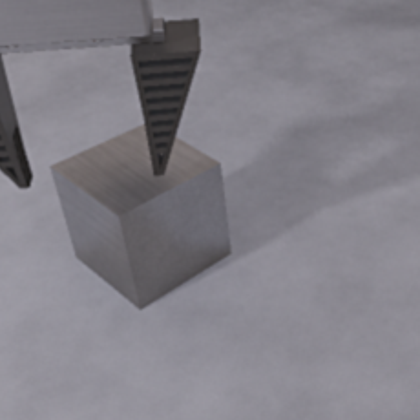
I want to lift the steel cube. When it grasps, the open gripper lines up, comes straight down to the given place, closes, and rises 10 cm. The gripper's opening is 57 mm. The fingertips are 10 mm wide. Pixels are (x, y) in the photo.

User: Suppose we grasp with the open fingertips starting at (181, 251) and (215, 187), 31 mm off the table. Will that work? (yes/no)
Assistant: no
